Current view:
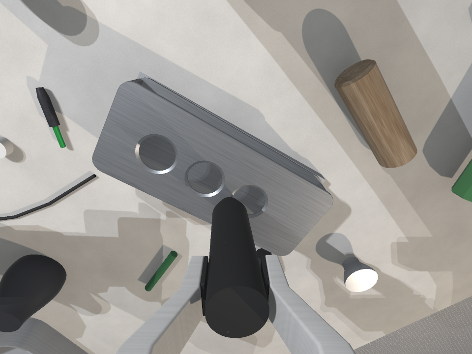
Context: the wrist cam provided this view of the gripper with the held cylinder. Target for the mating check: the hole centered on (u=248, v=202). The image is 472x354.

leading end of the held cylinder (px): (229, 206)
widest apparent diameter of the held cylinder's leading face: 21 px
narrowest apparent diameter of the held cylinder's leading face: 19 px
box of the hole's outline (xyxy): [232, 187, 265, 216]
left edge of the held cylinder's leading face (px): (218, 207)
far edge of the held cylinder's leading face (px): (229, 216)
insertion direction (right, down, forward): [-0.01, -0.43, 0.90]
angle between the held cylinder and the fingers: 9°
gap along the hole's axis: 2.4 mm
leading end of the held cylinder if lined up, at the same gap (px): (248, 203)
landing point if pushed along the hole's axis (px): (229, 205)
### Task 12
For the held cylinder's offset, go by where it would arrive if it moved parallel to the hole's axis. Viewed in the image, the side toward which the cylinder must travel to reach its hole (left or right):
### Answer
Right
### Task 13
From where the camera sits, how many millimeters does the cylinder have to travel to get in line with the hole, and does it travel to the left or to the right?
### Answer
15.2 mm, to the right
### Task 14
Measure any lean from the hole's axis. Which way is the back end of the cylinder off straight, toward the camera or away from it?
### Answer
Toward the camera, by 8°.
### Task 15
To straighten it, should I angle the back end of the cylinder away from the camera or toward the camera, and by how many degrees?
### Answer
Away from the camera, 8 degrees
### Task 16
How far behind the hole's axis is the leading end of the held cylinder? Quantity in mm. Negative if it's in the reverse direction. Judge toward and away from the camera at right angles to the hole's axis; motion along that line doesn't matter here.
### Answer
2.1
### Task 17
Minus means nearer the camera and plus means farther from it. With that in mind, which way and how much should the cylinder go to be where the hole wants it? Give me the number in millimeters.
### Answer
-2.1 mm
